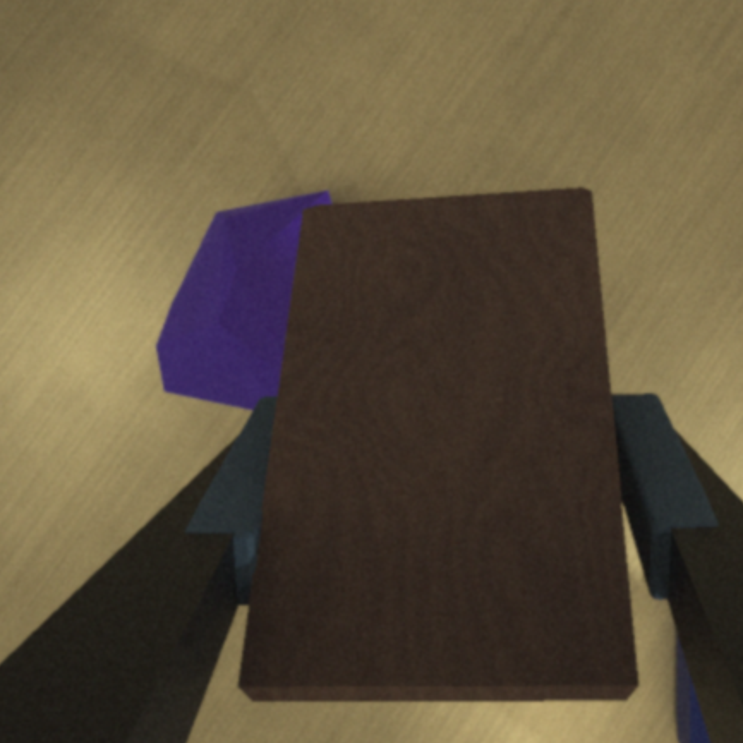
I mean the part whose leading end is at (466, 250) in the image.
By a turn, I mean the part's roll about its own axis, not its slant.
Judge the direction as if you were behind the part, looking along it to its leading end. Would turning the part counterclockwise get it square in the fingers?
no
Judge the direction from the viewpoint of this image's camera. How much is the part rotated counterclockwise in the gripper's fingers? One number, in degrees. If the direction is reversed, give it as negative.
7
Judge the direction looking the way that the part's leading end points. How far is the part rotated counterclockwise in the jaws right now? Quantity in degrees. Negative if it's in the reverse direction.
7
